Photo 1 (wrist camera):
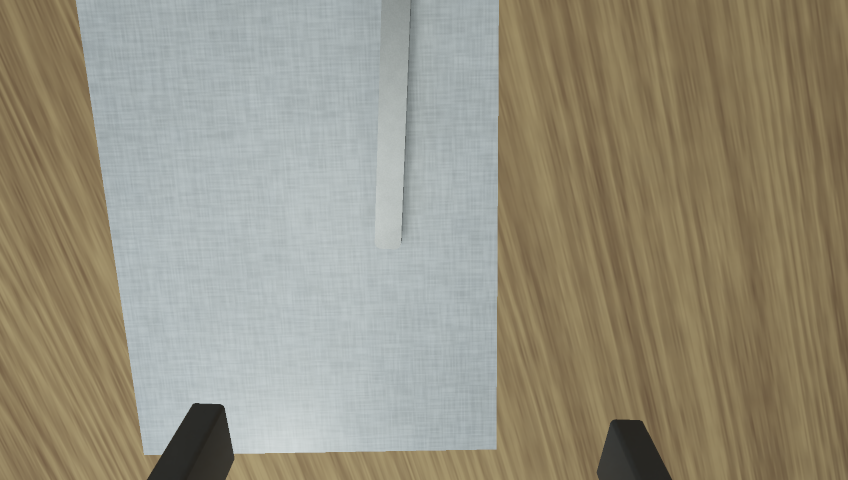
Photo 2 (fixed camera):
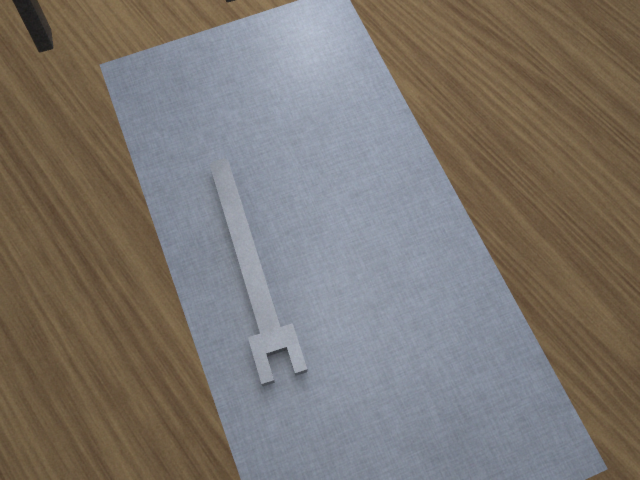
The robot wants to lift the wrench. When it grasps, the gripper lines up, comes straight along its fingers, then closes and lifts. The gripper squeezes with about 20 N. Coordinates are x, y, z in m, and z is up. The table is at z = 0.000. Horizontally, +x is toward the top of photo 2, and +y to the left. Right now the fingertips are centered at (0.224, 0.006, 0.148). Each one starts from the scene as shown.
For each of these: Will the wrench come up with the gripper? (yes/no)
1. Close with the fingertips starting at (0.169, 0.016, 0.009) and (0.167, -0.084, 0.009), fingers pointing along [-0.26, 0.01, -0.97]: no
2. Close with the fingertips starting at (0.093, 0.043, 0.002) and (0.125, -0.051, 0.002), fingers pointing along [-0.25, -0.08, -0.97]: no
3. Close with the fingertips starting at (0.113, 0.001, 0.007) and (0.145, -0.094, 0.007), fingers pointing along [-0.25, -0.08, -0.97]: yes
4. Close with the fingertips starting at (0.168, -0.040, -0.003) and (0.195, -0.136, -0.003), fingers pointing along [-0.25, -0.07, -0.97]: no
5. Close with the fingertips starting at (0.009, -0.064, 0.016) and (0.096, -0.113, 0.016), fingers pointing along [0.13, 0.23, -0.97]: no
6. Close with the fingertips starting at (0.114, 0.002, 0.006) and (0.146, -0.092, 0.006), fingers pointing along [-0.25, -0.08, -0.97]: yes
